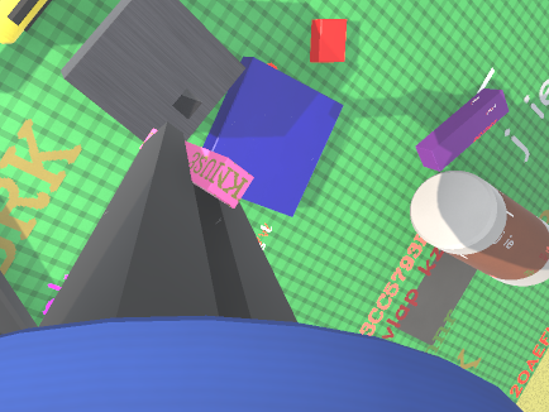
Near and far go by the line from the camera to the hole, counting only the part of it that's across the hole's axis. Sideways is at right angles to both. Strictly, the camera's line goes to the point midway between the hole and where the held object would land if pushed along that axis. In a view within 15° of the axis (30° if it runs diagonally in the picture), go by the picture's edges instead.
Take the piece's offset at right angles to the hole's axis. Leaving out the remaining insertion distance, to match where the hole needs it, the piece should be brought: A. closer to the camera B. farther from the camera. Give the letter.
B

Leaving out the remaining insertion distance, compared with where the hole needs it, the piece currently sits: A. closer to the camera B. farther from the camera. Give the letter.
A

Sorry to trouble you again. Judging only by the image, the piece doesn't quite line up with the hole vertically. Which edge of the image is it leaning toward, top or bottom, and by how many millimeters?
Bottom, 18.0 mm

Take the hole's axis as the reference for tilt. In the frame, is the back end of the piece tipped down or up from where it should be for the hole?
up

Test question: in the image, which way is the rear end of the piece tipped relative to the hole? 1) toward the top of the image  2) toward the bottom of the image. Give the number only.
1
